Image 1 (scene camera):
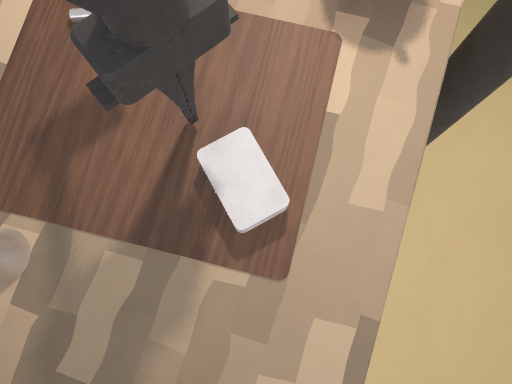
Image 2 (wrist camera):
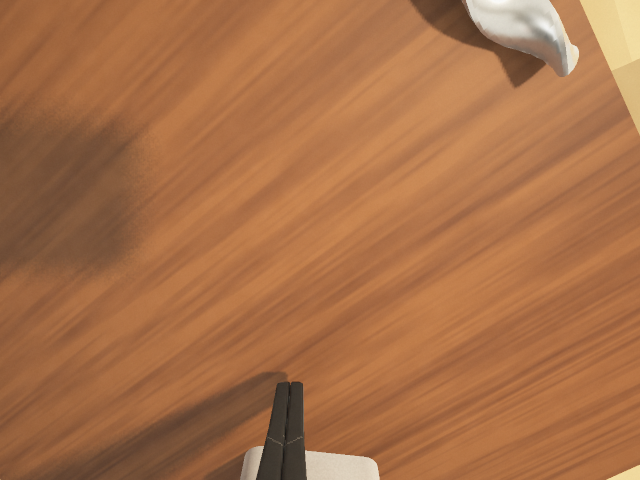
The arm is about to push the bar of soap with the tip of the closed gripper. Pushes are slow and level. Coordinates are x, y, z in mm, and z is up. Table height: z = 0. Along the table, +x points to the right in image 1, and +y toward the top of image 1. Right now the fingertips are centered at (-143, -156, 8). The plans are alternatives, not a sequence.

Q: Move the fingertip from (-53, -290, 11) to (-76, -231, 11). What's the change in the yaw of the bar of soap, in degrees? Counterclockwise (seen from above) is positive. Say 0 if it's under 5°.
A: 11

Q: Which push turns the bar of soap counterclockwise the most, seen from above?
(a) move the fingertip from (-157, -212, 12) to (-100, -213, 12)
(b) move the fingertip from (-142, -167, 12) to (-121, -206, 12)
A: (b)

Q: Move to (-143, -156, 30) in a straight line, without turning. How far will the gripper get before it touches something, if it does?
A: All the way

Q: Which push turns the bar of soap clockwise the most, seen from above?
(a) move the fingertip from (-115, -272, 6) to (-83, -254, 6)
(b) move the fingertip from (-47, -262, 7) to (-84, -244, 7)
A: (b)

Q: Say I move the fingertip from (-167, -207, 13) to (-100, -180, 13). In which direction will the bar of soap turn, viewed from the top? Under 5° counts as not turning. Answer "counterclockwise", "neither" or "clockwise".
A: clockwise

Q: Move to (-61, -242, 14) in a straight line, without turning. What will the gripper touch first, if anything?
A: The bar of soap

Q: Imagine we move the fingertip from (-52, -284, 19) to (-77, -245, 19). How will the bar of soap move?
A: It slides along with almost no turn.

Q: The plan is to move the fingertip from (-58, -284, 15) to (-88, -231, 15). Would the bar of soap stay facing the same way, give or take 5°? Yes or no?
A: Yes

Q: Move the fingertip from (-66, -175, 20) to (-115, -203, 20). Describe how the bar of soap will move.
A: It slides, and turns counterclockwise by about 40° (seen from above).

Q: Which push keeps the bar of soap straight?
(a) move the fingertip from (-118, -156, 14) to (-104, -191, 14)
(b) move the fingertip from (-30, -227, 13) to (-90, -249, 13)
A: (a)

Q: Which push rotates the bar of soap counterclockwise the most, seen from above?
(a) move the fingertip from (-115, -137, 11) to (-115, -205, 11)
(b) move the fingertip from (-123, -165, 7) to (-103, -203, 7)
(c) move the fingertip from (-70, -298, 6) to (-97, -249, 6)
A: (a)

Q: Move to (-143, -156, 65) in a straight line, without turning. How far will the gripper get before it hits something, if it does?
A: All the way
